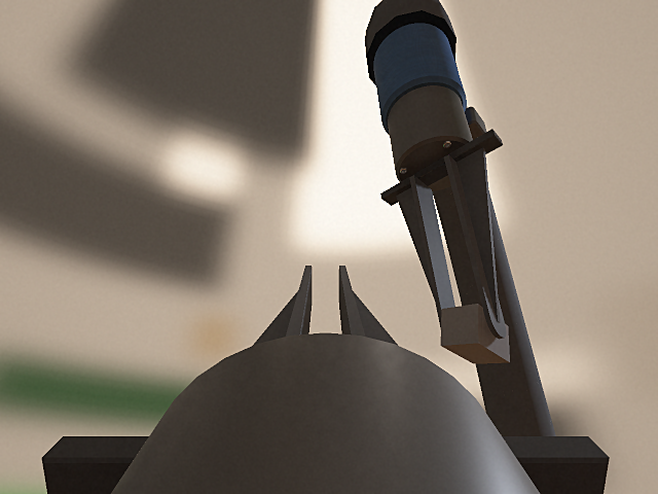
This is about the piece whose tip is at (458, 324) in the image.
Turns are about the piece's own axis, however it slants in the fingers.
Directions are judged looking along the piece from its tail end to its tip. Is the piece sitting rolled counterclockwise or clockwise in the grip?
counterclockwise
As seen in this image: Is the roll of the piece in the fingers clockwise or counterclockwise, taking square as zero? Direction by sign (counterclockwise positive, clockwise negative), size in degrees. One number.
-10
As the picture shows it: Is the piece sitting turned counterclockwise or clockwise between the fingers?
clockwise
